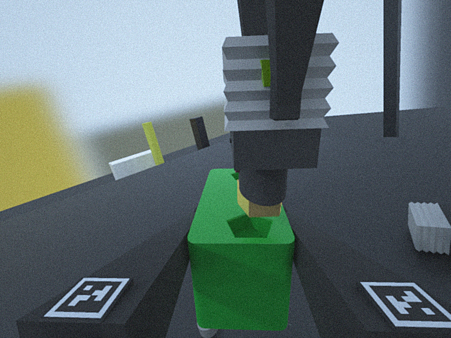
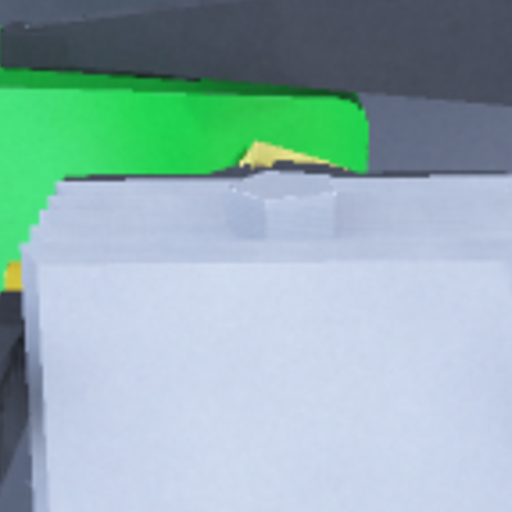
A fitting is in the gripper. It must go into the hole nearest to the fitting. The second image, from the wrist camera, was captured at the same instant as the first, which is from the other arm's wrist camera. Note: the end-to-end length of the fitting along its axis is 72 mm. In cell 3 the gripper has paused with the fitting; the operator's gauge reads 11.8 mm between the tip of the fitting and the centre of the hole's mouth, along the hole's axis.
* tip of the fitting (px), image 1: (260, 207)
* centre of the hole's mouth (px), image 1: (250, 224)
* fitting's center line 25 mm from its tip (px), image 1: (262, 161)
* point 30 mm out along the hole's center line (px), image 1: (250, 173)
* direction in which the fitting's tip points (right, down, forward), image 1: [0.03, 0.94, 0.33]
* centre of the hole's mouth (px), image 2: (268, 223)
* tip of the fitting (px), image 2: (282, 212)
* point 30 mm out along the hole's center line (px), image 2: (272, 285)
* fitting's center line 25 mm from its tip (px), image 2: (284, 264)
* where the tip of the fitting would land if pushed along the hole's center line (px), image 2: (280, 191)
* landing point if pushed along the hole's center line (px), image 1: (260, 226)
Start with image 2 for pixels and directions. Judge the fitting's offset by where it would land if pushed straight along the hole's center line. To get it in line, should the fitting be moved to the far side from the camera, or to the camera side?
To the far side from the camera, 5.3 mm.
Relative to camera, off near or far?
Near
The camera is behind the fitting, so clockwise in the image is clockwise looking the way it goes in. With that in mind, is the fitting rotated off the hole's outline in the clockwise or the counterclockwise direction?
It's rotated off in the counterclockwise direction.
